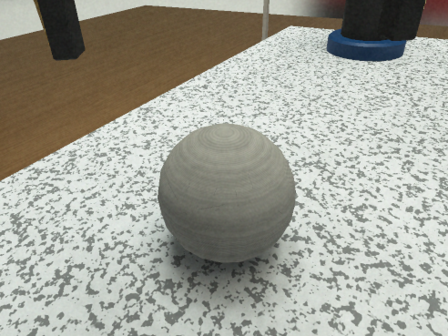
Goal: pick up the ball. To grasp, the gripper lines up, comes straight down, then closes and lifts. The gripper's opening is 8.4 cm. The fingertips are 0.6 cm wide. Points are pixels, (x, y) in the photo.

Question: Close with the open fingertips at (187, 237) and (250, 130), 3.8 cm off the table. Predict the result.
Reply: It's held firmly, and lifts cleanly.
